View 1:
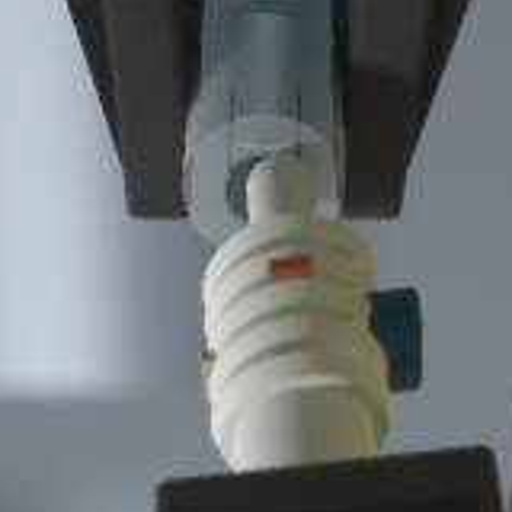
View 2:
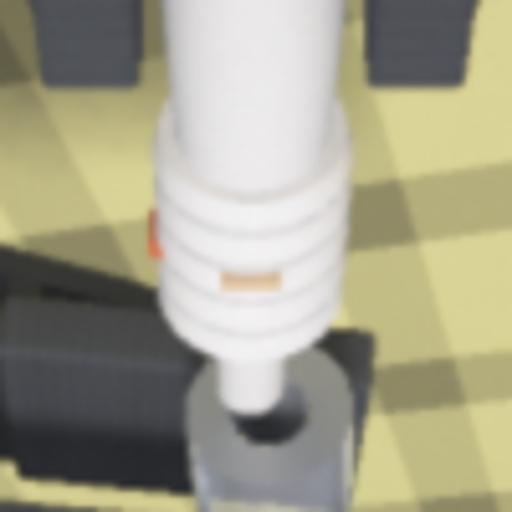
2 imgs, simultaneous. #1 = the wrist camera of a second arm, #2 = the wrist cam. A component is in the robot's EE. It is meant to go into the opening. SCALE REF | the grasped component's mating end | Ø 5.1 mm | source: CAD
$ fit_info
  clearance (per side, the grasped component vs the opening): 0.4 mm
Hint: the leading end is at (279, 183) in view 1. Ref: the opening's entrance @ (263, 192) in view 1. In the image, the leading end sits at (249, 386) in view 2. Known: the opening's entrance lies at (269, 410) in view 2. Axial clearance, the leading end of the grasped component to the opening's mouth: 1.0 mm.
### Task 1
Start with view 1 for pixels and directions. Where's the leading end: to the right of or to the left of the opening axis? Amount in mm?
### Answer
Right, 1.3 mm

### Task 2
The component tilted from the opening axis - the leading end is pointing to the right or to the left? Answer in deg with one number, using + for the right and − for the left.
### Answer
-4.8

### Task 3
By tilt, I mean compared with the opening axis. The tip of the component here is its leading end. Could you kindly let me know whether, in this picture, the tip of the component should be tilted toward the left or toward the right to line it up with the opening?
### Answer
The tip should be tilted toward the right.

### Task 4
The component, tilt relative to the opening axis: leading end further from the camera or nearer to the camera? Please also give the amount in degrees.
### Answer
Nearer, 2.3°

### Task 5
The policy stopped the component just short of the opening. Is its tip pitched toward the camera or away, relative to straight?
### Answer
Its tip is pitched toward the camera.

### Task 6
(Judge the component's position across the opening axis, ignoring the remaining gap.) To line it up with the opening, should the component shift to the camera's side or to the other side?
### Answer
the other side

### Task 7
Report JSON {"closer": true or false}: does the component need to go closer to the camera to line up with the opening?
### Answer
{"closer": false}
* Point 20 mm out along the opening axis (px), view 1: (257, 384)
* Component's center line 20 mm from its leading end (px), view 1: (298, 387)
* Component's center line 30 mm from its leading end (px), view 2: (253, 54)
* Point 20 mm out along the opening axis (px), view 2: (260, 232)
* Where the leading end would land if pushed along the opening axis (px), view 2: (250, 394)
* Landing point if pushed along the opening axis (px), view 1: (279, 174)

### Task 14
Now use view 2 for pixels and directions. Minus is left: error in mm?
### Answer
-1.4 mm

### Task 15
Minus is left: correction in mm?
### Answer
1.4 mm

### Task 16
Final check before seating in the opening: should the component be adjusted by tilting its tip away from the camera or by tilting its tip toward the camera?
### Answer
It should be adjusted by tilting its tip 4.4° away from the camera.
